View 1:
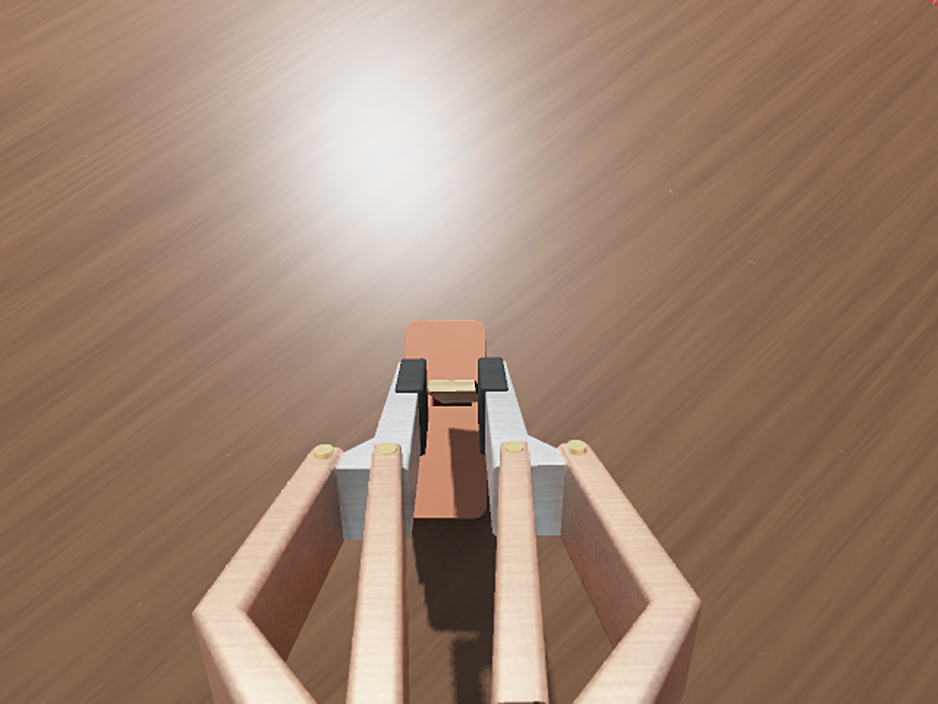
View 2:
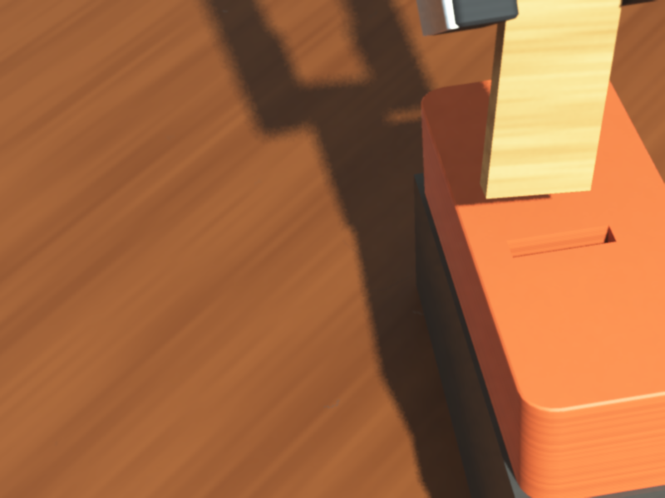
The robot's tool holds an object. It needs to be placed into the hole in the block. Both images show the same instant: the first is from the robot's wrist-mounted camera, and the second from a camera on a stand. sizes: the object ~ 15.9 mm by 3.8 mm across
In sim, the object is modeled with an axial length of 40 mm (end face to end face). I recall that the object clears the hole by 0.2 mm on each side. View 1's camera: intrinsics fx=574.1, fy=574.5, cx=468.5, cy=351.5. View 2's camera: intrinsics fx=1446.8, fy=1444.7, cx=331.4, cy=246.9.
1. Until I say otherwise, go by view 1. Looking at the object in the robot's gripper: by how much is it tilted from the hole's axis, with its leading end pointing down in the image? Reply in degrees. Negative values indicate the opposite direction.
-1
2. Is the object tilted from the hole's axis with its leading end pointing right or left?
right
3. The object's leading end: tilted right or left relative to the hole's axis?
right
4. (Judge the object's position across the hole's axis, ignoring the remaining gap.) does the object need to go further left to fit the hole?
yes
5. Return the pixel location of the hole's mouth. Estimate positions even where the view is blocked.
(451, 401)
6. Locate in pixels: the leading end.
(462, 397)
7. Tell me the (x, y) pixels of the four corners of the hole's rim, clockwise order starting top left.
(432, 396), (471, 396), (471, 406), (431, 406)
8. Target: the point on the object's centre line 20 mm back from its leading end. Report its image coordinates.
(457, 392)
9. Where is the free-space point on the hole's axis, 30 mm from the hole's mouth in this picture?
(450, 392)
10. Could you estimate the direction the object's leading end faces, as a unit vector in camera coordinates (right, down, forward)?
[0.09, 0.17, 0.98]
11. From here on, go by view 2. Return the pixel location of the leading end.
(534, 188)
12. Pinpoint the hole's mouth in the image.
(561, 241)
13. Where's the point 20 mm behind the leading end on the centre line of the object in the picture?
(550, 72)
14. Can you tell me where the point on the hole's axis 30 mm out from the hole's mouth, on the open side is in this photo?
(567, 79)
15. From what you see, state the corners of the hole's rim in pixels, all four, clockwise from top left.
(506, 240), (608, 225), (616, 241), (512, 257)
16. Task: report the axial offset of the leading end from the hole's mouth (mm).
11
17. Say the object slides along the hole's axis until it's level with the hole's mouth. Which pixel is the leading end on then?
(533, 246)
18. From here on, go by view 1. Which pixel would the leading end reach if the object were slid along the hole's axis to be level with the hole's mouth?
(462, 401)
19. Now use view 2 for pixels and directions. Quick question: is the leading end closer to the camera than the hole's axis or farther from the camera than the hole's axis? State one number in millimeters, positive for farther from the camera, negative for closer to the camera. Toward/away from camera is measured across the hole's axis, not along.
-1
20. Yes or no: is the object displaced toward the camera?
Yes
